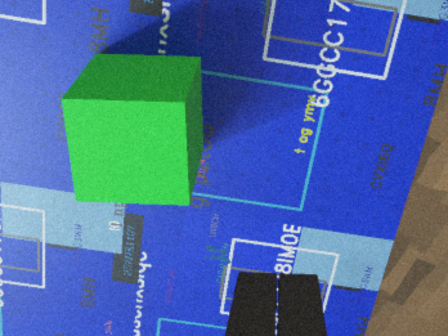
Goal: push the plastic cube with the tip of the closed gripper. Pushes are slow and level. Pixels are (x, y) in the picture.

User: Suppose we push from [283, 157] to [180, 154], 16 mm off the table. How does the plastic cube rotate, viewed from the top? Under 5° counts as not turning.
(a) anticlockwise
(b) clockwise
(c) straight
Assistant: b
